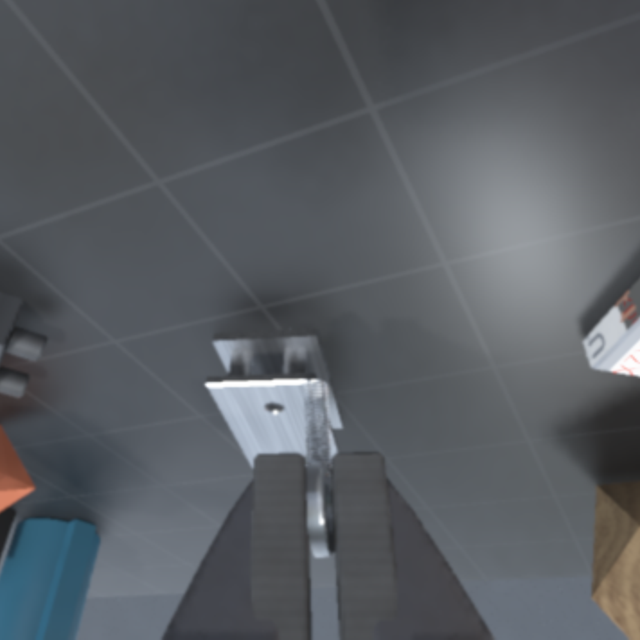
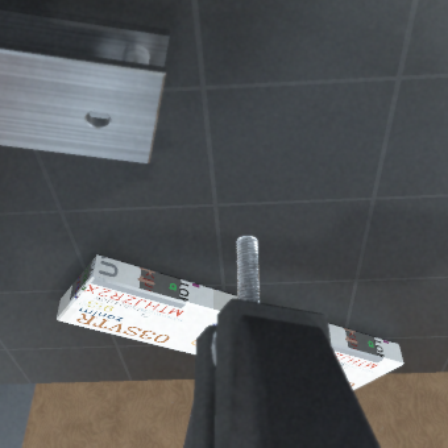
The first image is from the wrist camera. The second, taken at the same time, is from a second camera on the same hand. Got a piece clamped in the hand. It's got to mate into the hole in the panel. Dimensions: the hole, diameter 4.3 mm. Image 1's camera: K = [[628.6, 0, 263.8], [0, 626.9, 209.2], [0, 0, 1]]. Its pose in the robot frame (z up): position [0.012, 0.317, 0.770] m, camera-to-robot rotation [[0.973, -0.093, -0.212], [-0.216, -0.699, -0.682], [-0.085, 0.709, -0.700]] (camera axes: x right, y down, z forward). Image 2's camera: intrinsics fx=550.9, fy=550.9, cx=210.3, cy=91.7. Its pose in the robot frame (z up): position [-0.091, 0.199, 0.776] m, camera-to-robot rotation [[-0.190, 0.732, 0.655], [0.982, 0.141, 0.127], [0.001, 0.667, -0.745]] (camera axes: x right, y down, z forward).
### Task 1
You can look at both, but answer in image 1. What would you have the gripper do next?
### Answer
Swing the piece's rear end 4° to the left, pivoting on its tip. Shift the piece 8 mm to the left and 33 mm further from the camera. Then slide it straight in.
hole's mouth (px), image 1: [274, 407]
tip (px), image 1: [315, 385]
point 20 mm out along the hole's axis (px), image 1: [266, 502]
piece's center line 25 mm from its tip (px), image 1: [322, 548]
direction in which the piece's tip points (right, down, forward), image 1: [0.02, -0.71, 0.70]
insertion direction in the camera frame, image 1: [0.08, -0.71, 0.70]
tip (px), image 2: [247, 240]
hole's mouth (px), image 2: [98, 119]
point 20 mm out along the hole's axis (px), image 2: [78, 211]
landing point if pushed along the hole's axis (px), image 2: [244, 188]
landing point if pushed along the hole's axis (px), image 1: [317, 324]
